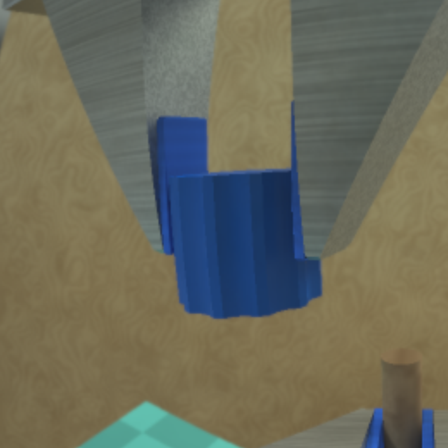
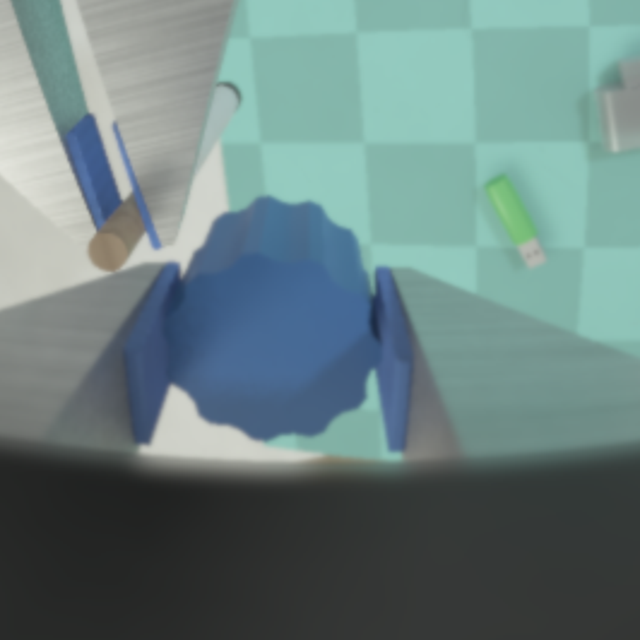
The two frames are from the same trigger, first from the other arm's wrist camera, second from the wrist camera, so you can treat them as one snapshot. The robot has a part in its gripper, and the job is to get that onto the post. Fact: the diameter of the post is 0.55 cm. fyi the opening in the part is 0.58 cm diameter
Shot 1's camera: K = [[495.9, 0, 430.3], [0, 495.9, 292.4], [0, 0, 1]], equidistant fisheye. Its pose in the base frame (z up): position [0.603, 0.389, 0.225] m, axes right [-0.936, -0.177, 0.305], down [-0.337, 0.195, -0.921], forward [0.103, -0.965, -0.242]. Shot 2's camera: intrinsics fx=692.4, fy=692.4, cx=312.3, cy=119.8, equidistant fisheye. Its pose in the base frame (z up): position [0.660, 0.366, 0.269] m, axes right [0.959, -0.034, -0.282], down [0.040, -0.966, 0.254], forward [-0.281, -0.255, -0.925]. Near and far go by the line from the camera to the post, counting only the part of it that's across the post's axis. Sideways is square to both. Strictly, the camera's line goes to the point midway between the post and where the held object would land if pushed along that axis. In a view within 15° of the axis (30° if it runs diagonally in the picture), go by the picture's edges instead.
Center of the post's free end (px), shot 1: x=401, y=356
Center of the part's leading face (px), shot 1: x=250, y=295
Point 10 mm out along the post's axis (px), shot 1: x=401, y=282
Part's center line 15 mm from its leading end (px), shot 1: x=244, y=190
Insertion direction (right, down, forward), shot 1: [-0.01, 0.96, 0.27]
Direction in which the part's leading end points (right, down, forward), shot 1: [-0.01, 0.96, 0.27]
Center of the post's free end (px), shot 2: x=107, y=252
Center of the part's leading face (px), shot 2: x=279, y=280
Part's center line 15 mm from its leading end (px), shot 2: x=272, y=341
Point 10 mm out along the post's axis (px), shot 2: x=84, y=283
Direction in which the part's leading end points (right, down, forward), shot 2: [0.00, -0.18, 0.98]
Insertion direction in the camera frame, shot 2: [0.00, -0.19, 0.98]
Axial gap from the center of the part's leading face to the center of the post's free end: 6.6 mm
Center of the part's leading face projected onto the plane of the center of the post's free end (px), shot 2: x=281, y=258
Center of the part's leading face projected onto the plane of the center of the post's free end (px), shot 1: x=255, y=338
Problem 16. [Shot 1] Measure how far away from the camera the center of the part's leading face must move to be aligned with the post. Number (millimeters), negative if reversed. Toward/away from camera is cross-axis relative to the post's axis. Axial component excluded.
-10.0
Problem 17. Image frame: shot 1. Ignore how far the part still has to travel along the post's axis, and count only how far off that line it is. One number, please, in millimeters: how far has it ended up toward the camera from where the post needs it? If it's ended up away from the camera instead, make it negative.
-10.0 mm
